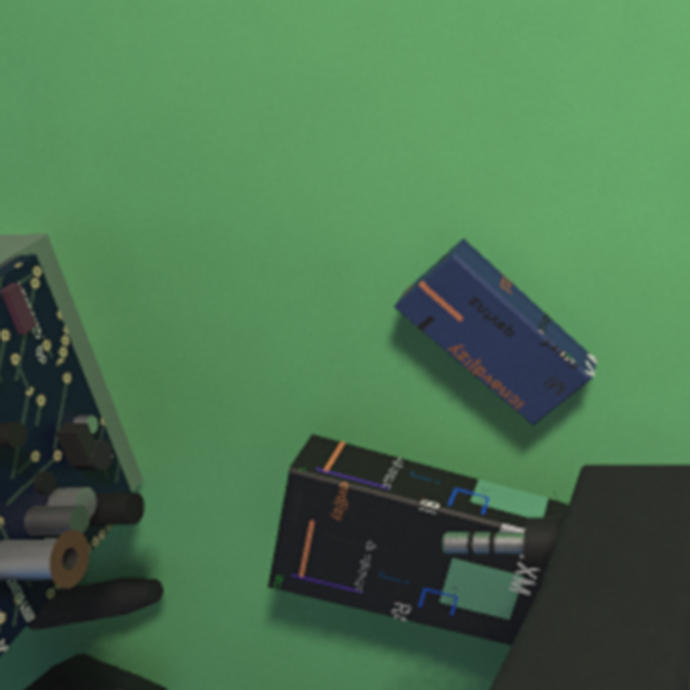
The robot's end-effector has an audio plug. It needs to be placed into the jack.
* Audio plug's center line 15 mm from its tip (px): x=535, y=542
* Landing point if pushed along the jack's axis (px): x=62, y=552
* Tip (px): x=444, y=542
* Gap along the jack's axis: 61.5 mm
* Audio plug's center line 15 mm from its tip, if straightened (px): x=536, y=540
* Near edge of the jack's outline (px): x=61, y=559
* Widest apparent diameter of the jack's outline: 24 px
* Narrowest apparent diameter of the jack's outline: 15 px

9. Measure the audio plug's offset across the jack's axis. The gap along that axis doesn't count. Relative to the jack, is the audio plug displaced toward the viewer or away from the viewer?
Toward the viewer

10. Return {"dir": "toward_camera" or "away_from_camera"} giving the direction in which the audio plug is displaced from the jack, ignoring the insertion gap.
{"dir": "toward_camera"}

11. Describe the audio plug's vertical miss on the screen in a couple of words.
Too far up
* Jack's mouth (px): x=69, y=558
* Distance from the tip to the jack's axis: 2.2 mm
